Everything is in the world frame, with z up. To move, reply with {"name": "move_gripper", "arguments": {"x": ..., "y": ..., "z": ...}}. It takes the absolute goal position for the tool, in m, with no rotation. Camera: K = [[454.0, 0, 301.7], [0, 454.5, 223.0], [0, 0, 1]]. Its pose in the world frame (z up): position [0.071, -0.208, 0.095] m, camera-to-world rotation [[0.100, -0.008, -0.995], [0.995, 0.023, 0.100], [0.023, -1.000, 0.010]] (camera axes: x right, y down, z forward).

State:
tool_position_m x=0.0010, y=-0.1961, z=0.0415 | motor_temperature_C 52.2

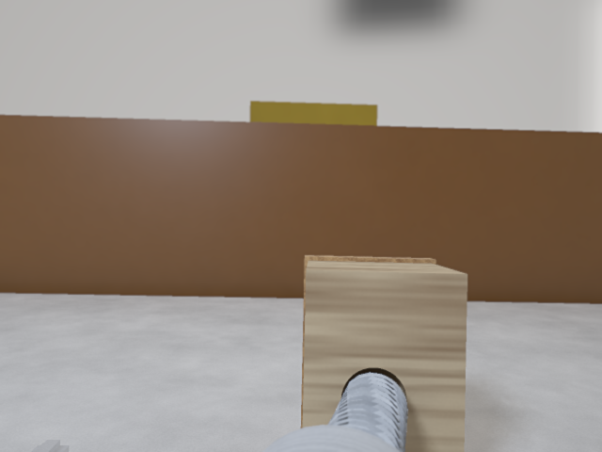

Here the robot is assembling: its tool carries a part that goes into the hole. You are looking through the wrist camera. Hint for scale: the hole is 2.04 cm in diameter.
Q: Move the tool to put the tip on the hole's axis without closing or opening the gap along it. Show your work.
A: Now at x=0.0010, y=-0.1961, z=0.0415
Move by x=0.0000, y=0.0001, z=0.0000
x: 0.0010 + 0.0000 = 0.0010
y: -0.1961 + 0.0001 = -0.1960
z: 0.0415 + 0.0000 = 0.0415
Answer: {"name": "move_gripper", "arguments": {"x": 0.0010, "y": -0.1960, "z": 0.0415}}

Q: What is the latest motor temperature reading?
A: 52.2 C
